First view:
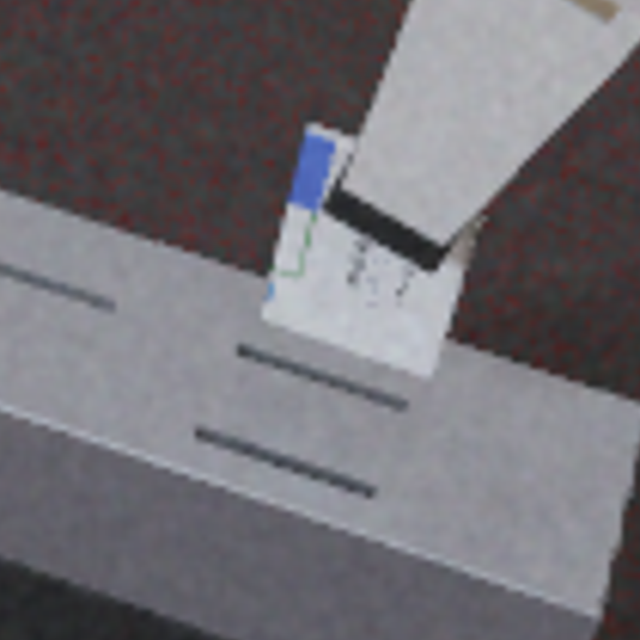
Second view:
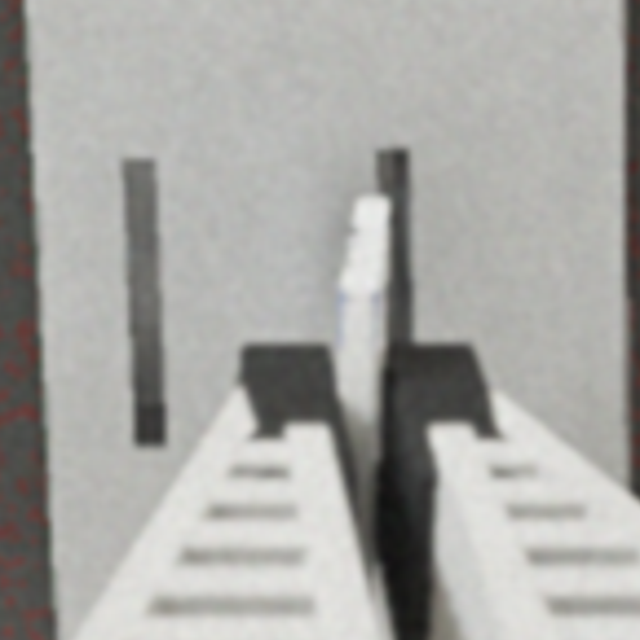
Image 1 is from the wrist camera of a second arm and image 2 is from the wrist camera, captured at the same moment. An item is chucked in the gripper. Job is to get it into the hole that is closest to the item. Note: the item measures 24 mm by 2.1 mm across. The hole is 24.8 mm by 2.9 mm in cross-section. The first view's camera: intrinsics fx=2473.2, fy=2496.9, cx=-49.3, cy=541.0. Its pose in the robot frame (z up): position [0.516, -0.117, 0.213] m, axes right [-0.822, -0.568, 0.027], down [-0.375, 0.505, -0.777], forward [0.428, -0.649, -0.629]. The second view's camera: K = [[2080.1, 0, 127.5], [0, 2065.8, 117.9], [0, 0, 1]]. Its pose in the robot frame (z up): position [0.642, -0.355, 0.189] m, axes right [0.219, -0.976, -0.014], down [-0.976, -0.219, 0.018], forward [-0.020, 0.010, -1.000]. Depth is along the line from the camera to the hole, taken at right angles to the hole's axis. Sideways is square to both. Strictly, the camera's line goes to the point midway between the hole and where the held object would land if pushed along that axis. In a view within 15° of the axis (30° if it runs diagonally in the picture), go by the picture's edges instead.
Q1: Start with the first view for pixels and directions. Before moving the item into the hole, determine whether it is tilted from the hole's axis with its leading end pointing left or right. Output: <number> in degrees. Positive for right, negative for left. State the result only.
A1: 1

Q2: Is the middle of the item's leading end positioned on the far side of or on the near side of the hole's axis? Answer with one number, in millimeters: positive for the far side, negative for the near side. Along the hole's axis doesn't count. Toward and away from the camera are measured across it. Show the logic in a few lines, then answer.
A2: The first view: leading end at (346,344), hole at (320,377)
The second view: leading end at (370,349), hole at (396,295)
Let g be the gap along the axis, d the offset away from the first view's camera, and s the offset to the right in the first view
s ≈ 2.1 mm
In the first view it looks 5.1 mm out along the axis: 0.82 g + 0.58 d = 5.1
In the second view it looks -3.8 mm across the axis (right is positive): 0.93 d - 0.38 s = -3.8
Solving: g = 8.5 mm, d = -3.2 mm
Answer: -3.2

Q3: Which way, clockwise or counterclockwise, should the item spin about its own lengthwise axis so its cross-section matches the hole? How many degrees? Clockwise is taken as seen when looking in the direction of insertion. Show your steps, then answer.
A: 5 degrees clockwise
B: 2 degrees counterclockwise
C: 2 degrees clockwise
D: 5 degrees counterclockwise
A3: Across its leading end, its midline runs from (262,315) to (432,374)
Matched to the hole, that would run from (261,317) to (433,372)
So it's rolled about 2° clockwise
Answer: B

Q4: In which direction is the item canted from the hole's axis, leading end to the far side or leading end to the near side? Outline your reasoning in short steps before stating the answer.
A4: If it were straight, the item would be seen about 56° from end-on
It's seen about 48° from end-on
Its back end leans 56 - 48 = 8° to the near side, so its leading end points to the far side
Answer: far side

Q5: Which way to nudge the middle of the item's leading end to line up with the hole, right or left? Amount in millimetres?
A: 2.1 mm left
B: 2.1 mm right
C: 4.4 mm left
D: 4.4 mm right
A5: A

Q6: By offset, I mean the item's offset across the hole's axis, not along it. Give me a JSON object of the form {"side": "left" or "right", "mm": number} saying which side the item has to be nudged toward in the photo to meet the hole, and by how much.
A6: {"side": "left", "mm": 2.1}

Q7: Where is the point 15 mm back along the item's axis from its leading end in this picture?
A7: (370,260)

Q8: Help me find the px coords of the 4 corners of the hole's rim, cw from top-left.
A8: (237,342), (409,400), (404,412), (232,353)

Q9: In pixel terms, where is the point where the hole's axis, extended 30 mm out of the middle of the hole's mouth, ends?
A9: (377,194)

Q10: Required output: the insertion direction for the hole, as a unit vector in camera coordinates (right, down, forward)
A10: [-0.15, 0.74, 0.66]

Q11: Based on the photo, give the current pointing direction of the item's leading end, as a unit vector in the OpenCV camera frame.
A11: [-0.09, 0.66, 0.74]

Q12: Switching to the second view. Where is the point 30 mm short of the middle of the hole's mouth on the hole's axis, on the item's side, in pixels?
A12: (449,397)

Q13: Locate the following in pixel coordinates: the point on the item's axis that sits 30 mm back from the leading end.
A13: (357,463)

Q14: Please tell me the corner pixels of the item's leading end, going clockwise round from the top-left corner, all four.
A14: (359,199), (386,200), (380,497), (354,496)

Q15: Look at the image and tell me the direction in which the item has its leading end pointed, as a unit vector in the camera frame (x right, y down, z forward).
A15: [0.14, -0.13, 0.98]

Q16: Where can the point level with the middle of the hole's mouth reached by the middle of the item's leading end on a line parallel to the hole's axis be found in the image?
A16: (359,323)

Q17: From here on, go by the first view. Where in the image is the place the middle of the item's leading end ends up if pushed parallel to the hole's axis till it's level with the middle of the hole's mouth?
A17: (331,394)

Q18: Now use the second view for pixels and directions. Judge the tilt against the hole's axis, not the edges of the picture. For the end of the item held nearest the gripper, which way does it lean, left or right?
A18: left

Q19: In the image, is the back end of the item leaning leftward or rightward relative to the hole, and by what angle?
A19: Leftward, 7°
